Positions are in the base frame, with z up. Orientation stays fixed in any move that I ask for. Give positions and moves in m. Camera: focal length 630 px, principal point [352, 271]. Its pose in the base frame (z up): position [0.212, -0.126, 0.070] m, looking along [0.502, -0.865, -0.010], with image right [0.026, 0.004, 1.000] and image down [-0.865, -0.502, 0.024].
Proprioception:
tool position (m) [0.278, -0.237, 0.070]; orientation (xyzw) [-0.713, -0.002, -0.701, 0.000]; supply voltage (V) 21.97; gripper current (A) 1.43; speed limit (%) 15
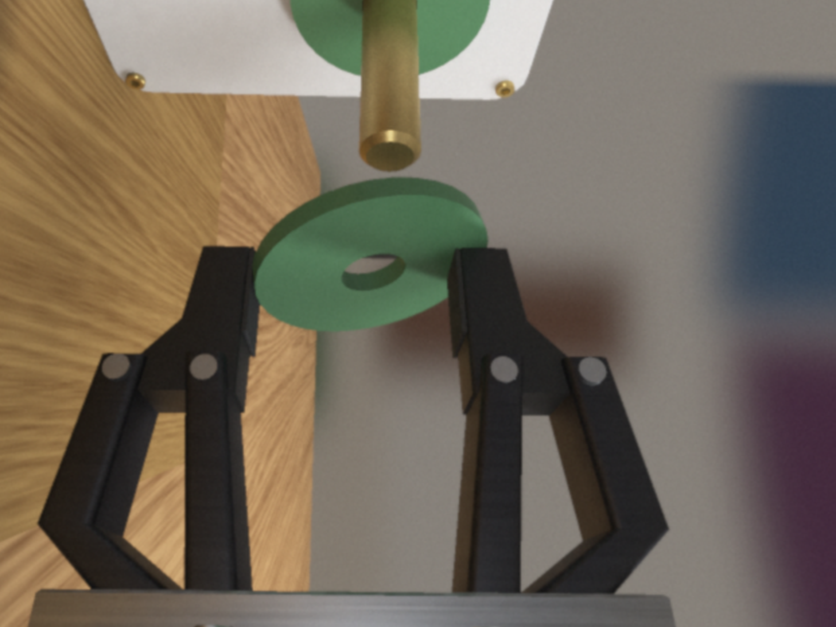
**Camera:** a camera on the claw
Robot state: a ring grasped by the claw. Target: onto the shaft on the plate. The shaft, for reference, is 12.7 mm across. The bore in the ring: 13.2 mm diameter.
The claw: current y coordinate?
-0.237 m

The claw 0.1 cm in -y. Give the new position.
[0.278, -0.238, 0.070]
